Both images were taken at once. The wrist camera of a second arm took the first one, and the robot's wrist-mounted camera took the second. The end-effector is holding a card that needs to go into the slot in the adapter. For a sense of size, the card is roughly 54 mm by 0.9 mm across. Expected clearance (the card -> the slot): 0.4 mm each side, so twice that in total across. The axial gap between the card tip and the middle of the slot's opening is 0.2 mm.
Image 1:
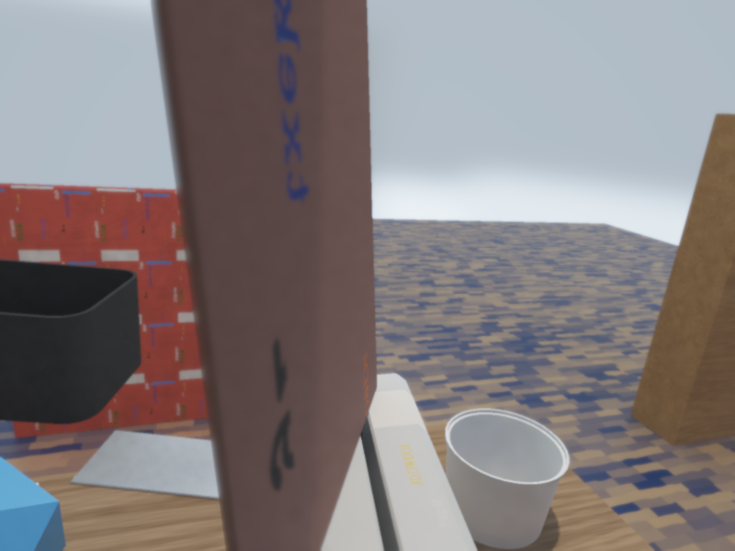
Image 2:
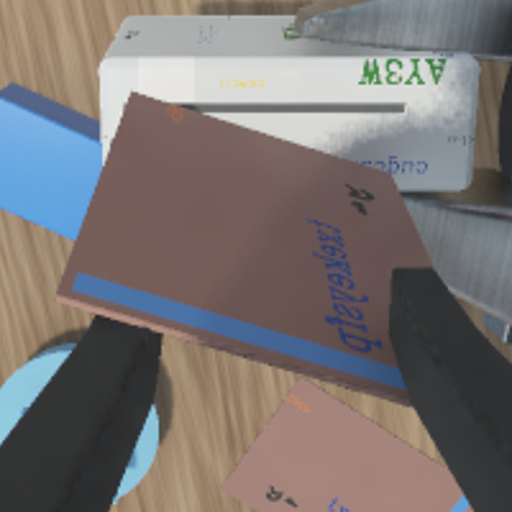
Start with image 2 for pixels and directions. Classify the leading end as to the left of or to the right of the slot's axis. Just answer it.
Left
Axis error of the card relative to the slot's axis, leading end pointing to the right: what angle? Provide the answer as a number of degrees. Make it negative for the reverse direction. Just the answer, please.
0
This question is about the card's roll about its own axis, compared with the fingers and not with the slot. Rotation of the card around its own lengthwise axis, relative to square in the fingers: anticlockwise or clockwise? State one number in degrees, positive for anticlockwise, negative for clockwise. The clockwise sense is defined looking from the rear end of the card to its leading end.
-18
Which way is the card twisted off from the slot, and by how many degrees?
Clockwise, 18°
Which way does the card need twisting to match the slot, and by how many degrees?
Counterclockwise, 18°
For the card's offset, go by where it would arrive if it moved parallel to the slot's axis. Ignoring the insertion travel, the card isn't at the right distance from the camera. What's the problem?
It's too far from the camera.
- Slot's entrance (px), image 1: (378, 490)
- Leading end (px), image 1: (337, 490)
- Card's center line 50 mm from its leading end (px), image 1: (315, 76)
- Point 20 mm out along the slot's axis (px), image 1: (374, 348)
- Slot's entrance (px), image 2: (265, 108)
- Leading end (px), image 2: (261, 134)
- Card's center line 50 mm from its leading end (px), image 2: (272, 237)
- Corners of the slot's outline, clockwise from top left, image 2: (127, 104), (402, 104), (402, 112), (127, 112)
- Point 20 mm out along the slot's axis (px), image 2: (268, 140)
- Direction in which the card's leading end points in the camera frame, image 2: [0.00, -0.27, 0.96]
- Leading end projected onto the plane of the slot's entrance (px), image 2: (261, 134)
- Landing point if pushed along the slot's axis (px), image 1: (337, 491)
